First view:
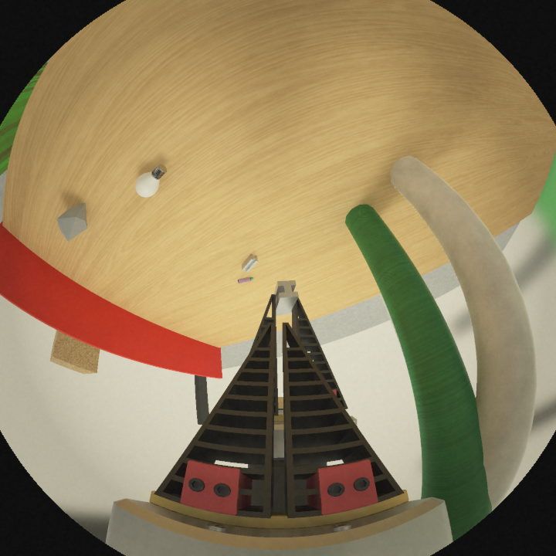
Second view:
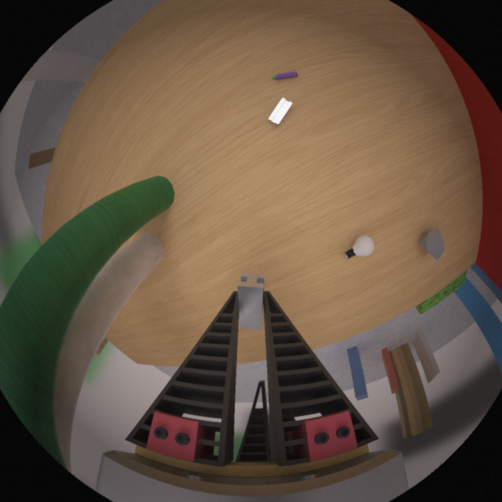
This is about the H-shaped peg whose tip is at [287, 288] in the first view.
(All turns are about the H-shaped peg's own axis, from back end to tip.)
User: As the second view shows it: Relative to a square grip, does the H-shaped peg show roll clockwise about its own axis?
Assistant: yes
